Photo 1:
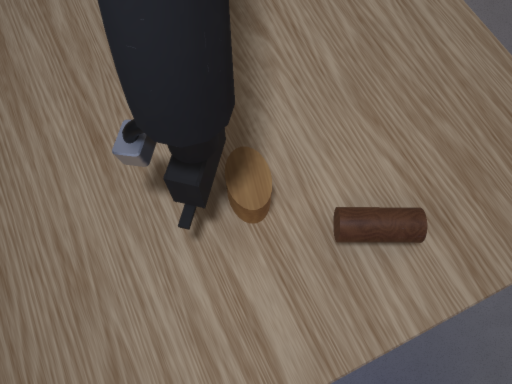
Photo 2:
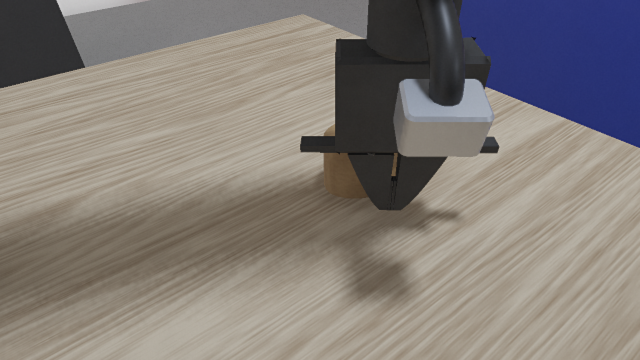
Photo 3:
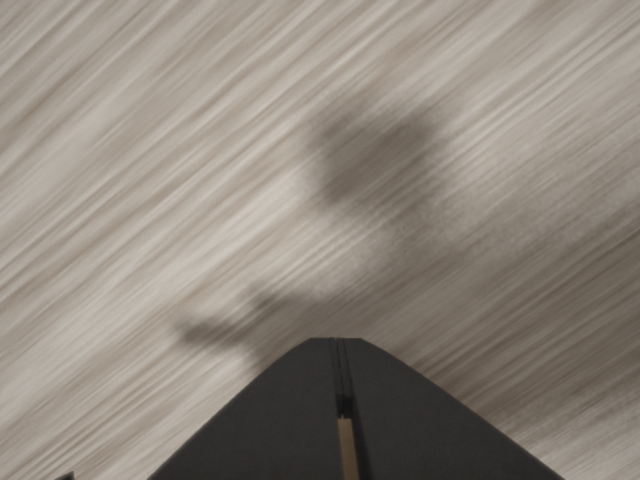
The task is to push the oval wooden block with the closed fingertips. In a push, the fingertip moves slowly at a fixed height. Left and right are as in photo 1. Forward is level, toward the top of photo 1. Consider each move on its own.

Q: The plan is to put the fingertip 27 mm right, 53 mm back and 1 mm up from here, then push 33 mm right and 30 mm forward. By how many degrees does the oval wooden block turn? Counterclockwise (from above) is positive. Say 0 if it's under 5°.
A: 42

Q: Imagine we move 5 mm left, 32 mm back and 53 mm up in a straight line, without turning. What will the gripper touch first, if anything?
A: Nothing

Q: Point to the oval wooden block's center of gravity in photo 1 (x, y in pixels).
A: (248, 185)

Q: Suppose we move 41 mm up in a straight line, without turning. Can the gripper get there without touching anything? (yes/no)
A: yes

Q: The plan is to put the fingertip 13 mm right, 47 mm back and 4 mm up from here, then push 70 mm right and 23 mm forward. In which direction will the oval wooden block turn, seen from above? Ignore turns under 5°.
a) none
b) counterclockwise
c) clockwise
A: b

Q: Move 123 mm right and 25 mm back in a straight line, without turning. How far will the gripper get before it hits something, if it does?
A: About 13 mm
